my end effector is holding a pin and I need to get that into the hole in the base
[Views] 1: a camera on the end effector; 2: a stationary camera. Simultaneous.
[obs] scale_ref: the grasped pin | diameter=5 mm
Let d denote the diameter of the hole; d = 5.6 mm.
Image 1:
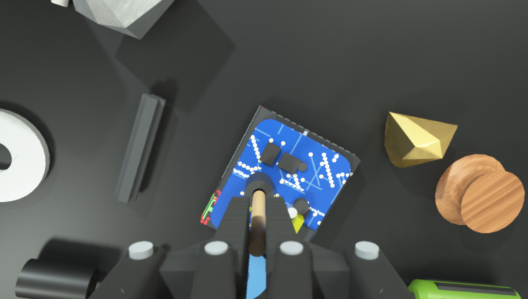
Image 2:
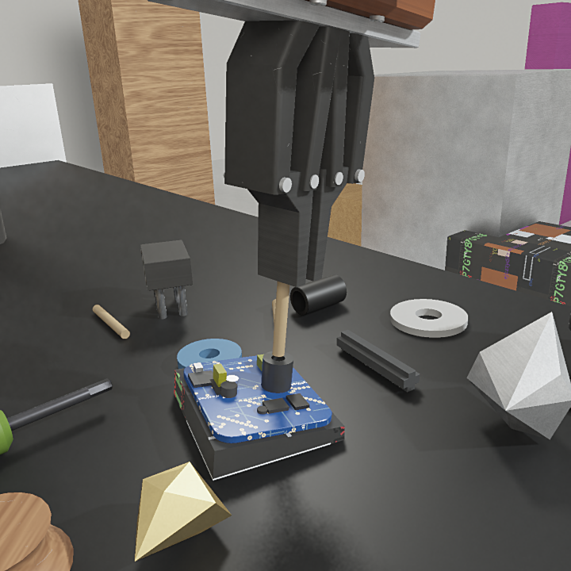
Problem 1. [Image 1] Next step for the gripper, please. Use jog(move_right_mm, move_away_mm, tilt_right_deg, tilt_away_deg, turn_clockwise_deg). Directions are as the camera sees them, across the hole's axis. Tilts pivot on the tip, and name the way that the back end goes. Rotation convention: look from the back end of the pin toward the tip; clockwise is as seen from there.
jog(-0.1, -0.1, 0, 0, 0)
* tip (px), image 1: (259, 196)
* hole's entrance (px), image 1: (259, 194)
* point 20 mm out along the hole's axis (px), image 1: (258, 213)
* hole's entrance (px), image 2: (278, 357)
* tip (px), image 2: (278, 354)
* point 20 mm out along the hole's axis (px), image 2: (281, 312)
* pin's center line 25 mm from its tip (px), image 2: (282, 296)
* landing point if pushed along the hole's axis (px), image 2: (278, 357)
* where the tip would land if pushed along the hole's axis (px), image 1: (259, 195)
